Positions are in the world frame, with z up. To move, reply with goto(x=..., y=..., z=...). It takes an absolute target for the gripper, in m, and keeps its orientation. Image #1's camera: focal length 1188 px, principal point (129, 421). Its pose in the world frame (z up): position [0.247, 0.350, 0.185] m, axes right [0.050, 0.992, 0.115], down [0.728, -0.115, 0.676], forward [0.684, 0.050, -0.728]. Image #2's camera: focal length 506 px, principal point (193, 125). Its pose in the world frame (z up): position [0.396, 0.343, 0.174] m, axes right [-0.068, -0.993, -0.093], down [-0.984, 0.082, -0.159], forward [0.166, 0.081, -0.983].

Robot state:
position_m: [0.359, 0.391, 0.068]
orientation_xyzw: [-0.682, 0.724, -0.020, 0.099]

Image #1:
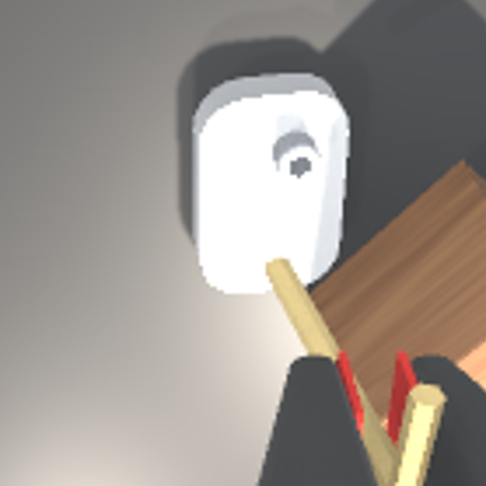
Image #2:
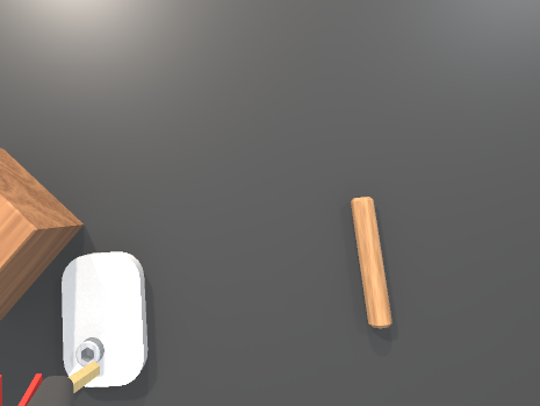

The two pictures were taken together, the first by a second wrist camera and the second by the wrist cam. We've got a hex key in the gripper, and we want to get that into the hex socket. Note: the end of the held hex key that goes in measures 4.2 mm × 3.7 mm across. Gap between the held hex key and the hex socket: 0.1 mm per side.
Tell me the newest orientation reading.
[-0.682, 0.724, -0.020, 0.099]
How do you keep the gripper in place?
goto(x=0.359, y=0.391, z=0.068)
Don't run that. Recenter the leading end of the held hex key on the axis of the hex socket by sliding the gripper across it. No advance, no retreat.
goto(x=0.357, y=0.400, z=0.068)
